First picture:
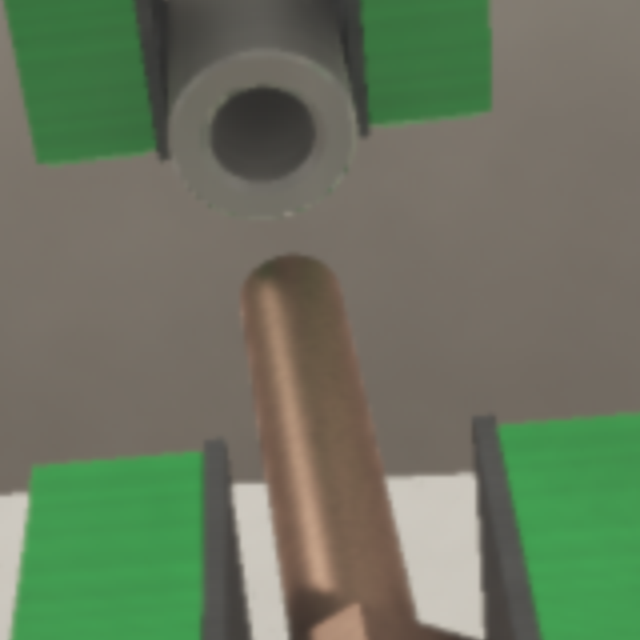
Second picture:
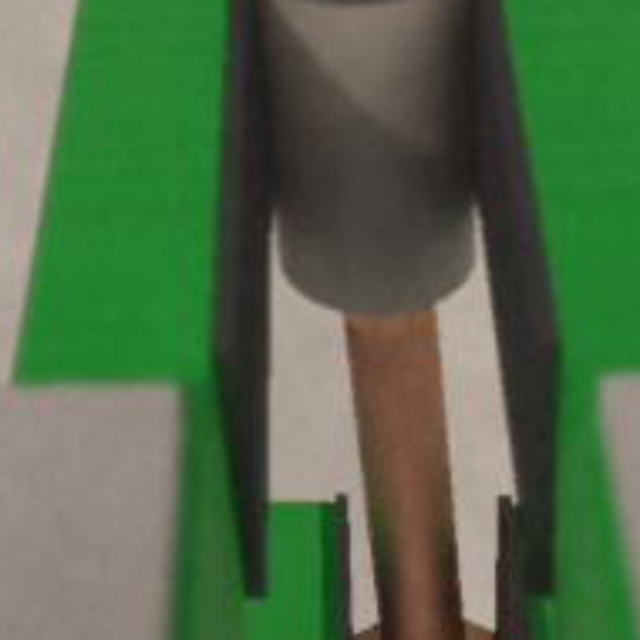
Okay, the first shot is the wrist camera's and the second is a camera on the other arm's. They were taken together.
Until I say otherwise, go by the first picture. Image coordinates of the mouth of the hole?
x=262, y=139

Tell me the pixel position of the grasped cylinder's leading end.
x=290, y=299

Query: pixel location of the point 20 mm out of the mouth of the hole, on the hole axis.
x=277, y=271

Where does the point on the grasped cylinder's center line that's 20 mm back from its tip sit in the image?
x=320, y=457

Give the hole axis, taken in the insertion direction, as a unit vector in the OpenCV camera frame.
[0.00, -0.52, 0.85]

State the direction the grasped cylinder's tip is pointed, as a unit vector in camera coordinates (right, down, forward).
[-0.04, -0.52, 0.85]

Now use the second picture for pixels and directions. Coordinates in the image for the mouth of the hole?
x=376, y=252

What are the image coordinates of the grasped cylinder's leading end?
x=388, y=304

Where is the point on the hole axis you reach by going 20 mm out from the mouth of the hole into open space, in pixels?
x=388, y=453

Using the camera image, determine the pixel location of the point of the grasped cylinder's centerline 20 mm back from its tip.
x=407, y=484

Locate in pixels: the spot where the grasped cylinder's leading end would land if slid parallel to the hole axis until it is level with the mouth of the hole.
x=382, y=188

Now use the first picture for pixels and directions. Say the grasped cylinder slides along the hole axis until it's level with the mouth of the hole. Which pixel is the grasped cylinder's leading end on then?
x=281, y=223

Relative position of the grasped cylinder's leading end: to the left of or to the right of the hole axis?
right

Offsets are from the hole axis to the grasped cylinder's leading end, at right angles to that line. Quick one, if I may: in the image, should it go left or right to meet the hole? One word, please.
left

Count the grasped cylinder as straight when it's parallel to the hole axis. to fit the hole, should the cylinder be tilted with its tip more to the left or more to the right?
right

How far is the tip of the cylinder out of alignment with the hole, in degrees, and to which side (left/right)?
2 degrees, left

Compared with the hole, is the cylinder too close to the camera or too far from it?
Too far

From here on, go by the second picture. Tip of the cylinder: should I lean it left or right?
Right.

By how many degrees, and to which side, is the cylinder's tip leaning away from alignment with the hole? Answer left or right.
2 degrees, left

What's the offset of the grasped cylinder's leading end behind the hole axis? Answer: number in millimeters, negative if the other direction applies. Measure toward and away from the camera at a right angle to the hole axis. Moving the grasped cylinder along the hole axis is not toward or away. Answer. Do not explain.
+8
